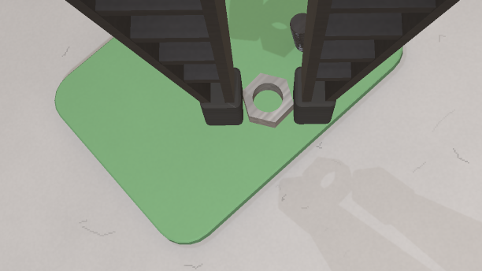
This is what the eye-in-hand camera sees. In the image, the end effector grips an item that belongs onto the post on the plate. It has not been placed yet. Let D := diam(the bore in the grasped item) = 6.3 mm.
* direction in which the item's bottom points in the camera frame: [-0.03, 0.24, 0.97]
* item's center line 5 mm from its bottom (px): (267, 97)
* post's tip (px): (301, 23)
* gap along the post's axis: 14 mm
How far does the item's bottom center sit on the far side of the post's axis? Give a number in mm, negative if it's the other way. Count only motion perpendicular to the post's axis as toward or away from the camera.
-25
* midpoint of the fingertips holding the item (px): (268, 106)
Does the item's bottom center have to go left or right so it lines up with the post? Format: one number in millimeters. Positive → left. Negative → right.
-13
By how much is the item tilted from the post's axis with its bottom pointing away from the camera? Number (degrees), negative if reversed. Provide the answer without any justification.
11
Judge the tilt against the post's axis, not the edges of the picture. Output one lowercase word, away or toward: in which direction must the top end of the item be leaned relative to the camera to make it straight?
away
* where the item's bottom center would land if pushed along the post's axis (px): (278, 128)
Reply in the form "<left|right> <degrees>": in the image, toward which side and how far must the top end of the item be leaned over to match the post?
left 7
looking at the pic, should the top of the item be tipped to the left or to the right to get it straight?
left
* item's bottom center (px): (267, 104)
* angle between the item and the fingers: 0°
